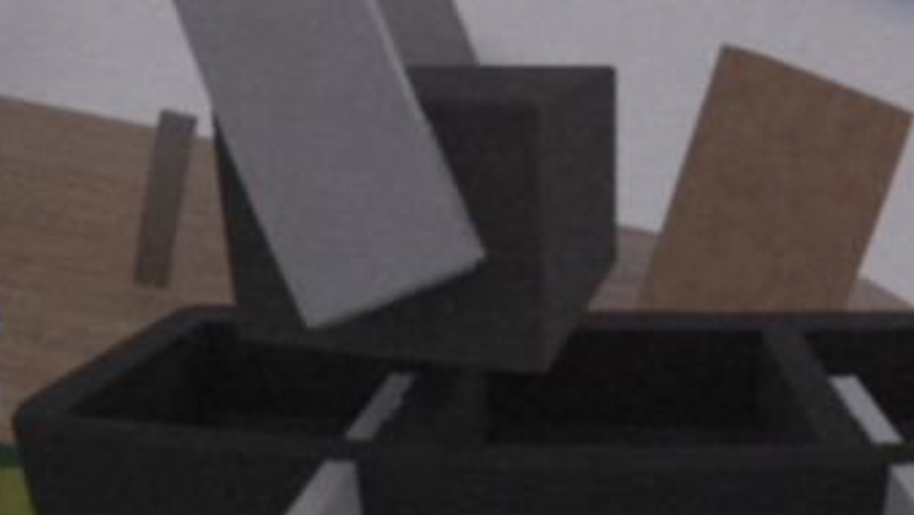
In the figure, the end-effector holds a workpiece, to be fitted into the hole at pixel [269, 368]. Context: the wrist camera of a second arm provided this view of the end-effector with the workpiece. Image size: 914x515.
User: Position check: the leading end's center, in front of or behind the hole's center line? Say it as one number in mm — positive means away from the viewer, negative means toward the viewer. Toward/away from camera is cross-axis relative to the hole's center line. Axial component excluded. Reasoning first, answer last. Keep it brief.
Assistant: Leading end at (444, 300), hole at (269, 368)
Gap along the axis ≈ 12.9 mm
Pushed straight in, it lands at (447, 375)
Its miss has a component of 20.3 px toward the viewer
Scale that way ≈ 1.92 px/mm
Offset = 20.3 / 1.92 = 10.6 mm
Answer: -10.6

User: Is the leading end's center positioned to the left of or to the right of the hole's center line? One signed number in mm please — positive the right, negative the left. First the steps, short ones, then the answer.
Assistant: Leading end at (444, 300), hole at (269, 368)
Gap along the axis ≈ 12.9 mm
Pushed straight in, it lands at (447, 375)
Its miss has a component of 177.2 px to the right
Scale that way ≈ 5.76 px/mm
Offset = 177.2 / 5.76 = 30.8 mm
Answer: 30.8

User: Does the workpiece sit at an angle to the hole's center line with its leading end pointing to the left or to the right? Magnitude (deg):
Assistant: 2 degrees right

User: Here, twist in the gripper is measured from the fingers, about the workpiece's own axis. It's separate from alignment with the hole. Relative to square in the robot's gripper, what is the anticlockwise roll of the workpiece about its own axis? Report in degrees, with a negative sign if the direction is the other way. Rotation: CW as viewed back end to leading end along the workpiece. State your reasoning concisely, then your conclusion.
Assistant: Across its leading end, its midline runs from (321, 290) to (583, 311)
Square in the fingers, that would run from (310, 299) to (586, 301)
So it's rolled about 11° clockwise
Answer: -11

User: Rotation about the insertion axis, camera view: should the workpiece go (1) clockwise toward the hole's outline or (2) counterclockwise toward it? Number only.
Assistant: 2

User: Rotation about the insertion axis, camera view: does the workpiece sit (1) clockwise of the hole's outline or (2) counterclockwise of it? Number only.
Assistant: 1

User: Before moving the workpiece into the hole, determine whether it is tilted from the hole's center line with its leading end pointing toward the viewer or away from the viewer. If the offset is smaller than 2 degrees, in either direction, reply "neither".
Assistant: Away

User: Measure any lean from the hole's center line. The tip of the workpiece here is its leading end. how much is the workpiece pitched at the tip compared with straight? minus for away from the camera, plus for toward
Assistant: -5°

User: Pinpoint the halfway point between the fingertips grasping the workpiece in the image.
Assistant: (445, 247)

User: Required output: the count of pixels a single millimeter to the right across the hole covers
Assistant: 5.5

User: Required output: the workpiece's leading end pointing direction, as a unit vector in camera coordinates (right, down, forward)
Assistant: [0.00, 0.95, 0.30]

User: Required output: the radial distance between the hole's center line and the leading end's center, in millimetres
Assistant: 32.5
